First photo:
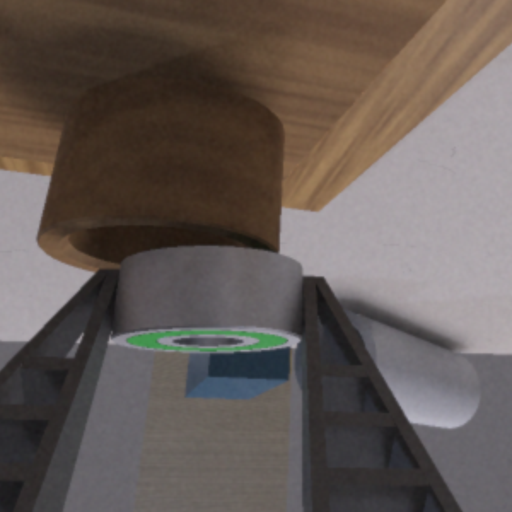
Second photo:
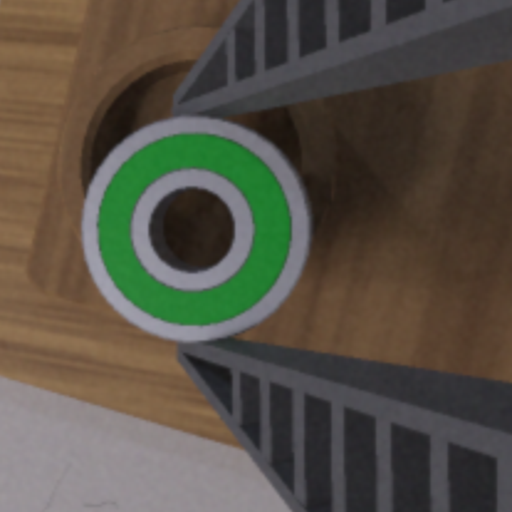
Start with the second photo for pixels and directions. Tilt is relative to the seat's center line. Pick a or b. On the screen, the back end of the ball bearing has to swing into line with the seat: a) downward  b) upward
b
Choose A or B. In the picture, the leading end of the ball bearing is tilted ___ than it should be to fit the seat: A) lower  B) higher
B
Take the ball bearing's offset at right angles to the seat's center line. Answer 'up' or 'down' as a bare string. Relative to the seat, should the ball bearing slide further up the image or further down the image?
up
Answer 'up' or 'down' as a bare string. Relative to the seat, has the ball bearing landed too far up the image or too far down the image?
down
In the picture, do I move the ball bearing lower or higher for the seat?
Move it higher in the picture.
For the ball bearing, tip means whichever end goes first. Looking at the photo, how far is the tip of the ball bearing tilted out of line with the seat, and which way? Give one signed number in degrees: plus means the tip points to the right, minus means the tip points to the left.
2°
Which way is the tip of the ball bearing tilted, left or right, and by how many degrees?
Right, 2 degrees
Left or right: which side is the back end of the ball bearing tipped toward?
Left
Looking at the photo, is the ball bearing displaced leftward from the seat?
No
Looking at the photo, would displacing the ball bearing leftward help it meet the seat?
Yes
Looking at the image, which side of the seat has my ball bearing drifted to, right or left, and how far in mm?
Right, 2 mm
